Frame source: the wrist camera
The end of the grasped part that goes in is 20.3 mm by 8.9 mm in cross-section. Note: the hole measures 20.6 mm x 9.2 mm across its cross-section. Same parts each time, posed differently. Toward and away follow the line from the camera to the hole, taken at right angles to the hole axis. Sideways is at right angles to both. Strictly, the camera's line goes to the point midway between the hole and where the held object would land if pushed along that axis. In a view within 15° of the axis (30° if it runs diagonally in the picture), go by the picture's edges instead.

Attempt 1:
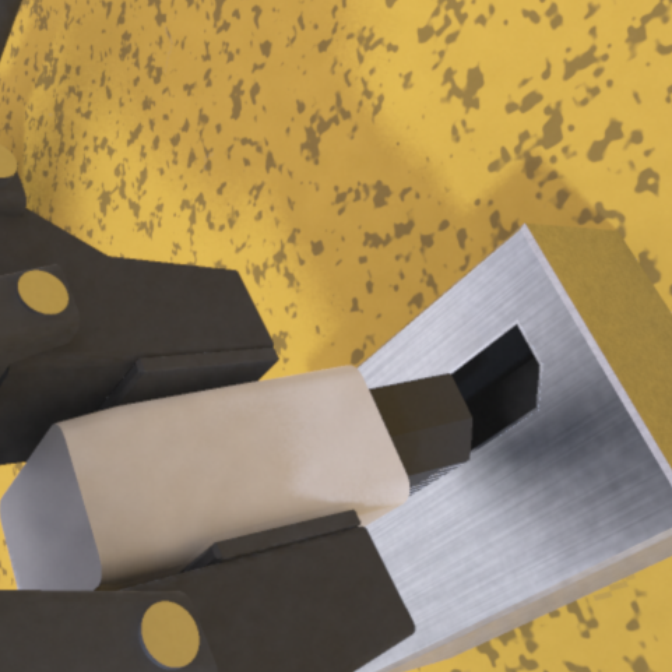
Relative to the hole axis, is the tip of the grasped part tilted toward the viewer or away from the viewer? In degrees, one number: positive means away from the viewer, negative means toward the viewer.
-5
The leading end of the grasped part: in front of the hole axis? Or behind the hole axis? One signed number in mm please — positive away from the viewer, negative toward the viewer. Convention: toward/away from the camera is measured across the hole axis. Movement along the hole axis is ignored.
1.2

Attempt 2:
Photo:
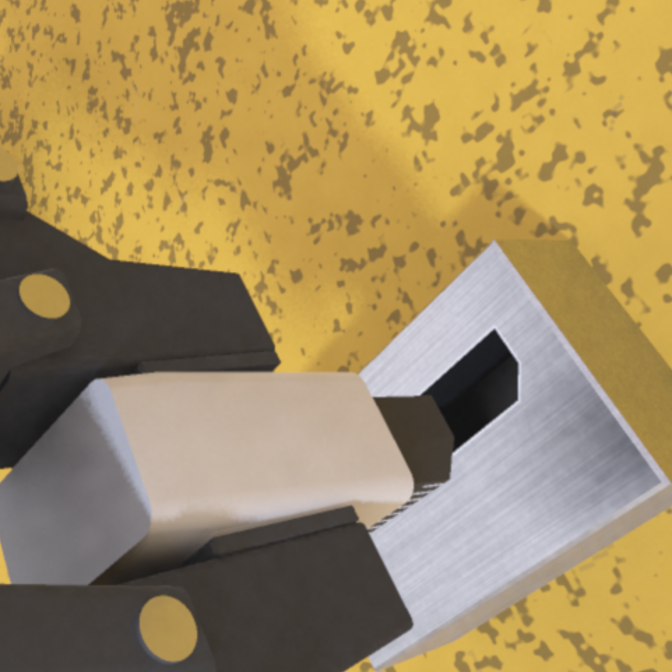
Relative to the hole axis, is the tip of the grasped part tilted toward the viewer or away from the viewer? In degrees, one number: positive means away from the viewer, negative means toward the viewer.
4
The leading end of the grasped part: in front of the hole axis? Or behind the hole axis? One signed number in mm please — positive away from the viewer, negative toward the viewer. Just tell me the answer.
-3.2

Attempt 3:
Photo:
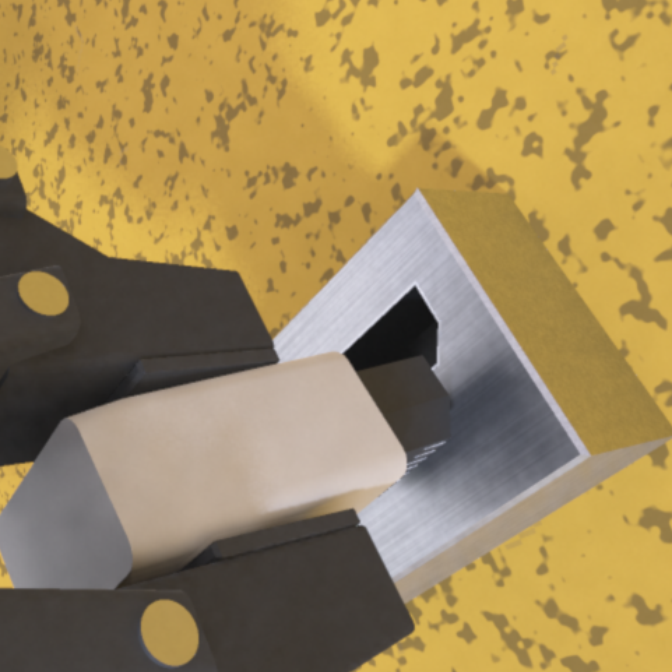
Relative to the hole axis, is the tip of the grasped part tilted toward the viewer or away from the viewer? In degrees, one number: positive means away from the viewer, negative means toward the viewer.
-1
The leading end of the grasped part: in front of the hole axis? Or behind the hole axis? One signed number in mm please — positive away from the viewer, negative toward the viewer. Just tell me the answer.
-3.7

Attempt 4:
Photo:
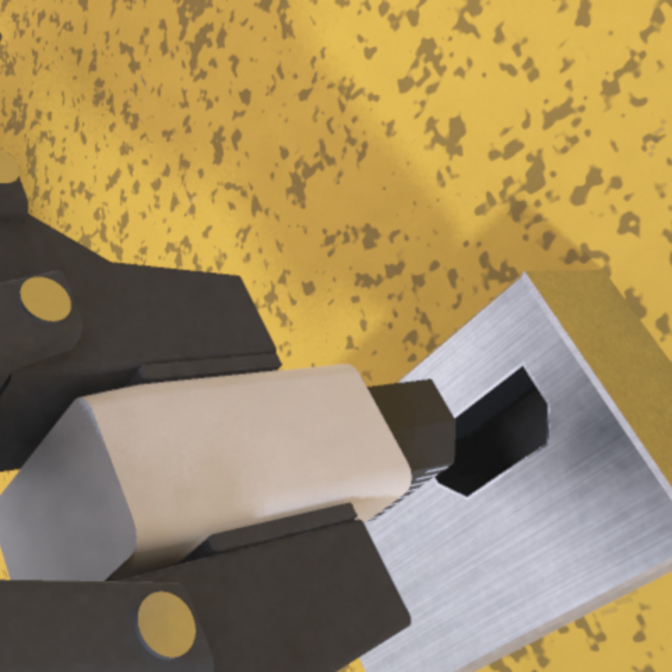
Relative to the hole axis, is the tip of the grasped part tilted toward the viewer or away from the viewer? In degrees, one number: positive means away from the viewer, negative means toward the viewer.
0
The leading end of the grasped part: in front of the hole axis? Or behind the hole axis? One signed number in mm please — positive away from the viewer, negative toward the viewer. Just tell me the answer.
0.0

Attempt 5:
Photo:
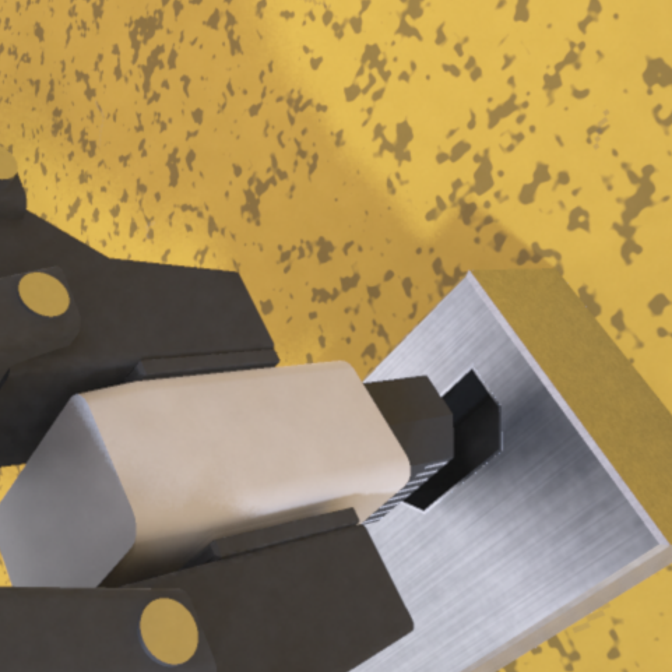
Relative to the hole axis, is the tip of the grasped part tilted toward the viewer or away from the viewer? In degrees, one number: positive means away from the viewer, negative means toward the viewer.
0
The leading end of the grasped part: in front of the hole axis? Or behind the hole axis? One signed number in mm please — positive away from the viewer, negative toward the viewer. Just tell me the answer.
-0.1

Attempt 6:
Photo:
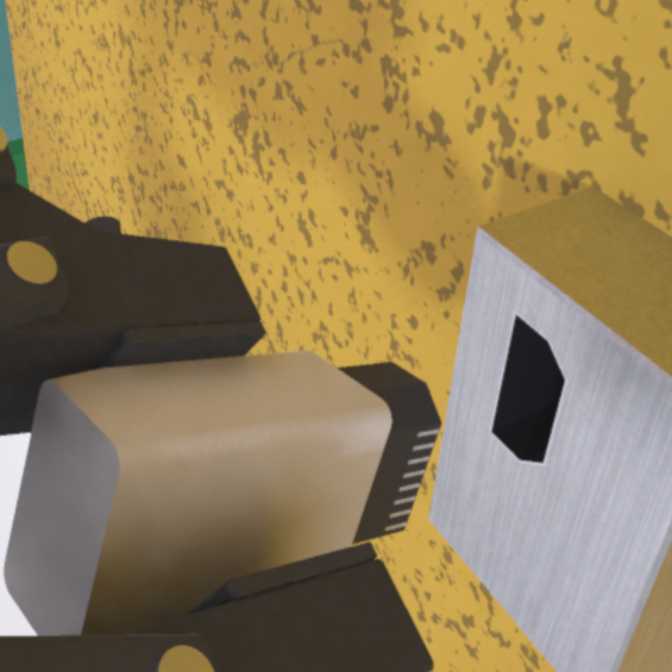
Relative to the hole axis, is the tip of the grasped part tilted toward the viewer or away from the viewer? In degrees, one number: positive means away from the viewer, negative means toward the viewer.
23
